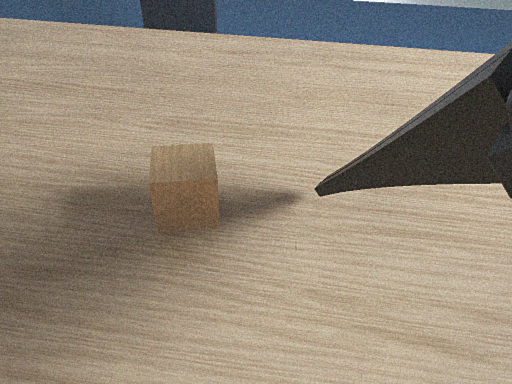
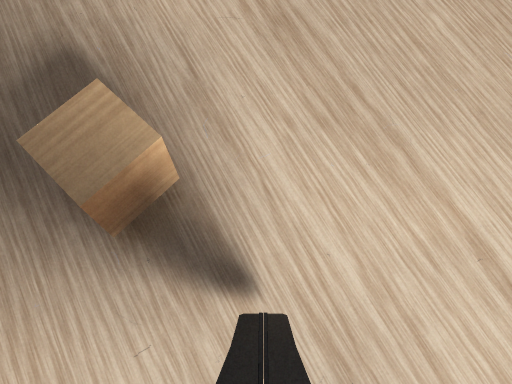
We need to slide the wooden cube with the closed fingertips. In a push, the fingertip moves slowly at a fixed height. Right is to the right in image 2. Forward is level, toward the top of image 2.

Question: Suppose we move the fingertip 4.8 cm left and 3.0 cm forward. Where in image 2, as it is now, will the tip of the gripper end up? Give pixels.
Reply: (101, 215)

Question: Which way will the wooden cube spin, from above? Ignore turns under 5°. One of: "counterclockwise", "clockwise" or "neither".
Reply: clockwise
